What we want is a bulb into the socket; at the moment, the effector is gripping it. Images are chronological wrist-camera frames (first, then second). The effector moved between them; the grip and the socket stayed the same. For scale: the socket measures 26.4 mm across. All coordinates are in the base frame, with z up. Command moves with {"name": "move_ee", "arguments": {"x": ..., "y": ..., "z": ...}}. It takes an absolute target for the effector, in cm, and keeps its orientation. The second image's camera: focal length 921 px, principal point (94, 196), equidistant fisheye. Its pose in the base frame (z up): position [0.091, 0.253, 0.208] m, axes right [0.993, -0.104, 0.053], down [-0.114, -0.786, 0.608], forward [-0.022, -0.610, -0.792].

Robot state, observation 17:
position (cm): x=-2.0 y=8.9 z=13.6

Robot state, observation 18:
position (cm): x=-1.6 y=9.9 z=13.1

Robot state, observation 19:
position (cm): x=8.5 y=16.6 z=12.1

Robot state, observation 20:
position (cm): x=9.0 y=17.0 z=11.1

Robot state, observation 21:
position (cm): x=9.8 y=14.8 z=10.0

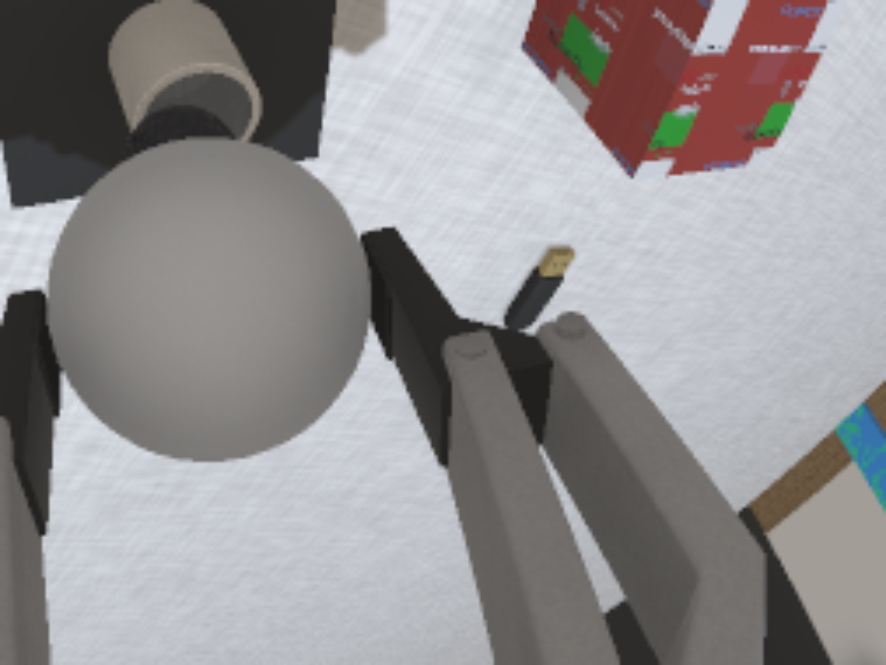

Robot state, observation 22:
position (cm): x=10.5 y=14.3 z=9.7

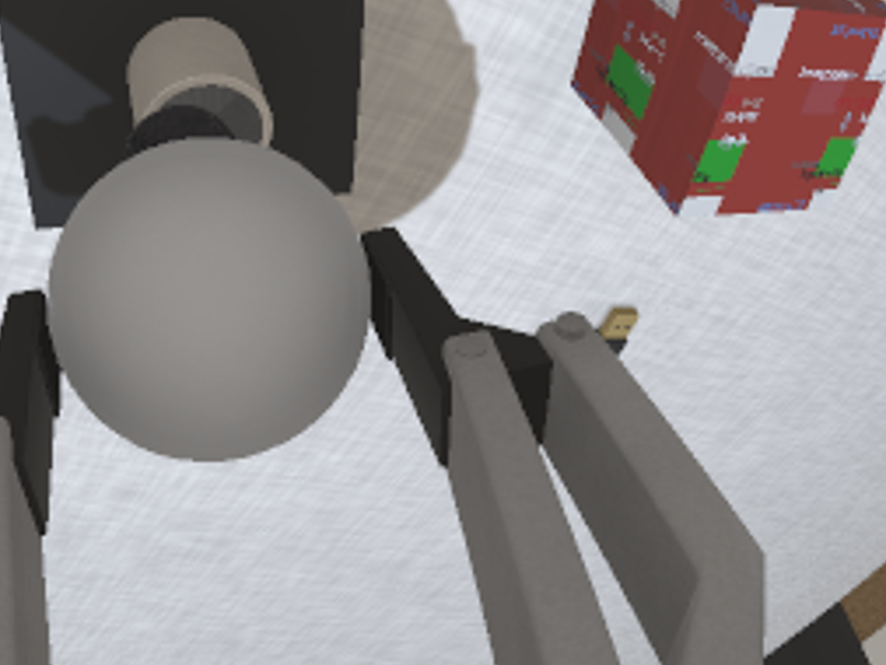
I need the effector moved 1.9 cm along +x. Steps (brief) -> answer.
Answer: Now at x=10.5 y=14.3 z=9.7
Move by x=1.9 y=0.0 z=0.0
x: 10.5 + 1.9 = 12.4
y: 14.3 + 0.0 = 14.3
z: 9.7 + 0.0 = 9.7
=> {"name": "move_ee", "arguments": {"x": 12.4, "y": 14.3, "z": 9.7}}
